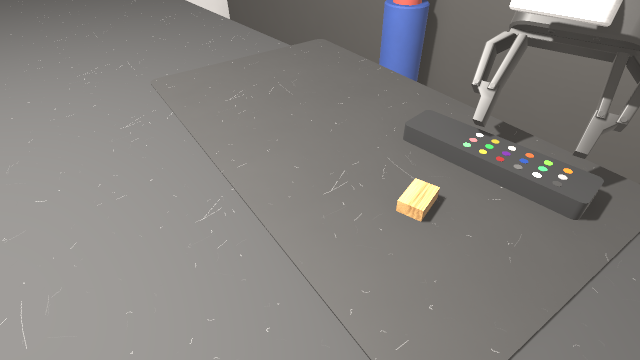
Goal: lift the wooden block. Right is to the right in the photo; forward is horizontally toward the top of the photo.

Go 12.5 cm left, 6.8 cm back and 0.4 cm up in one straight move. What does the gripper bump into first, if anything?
Nothing
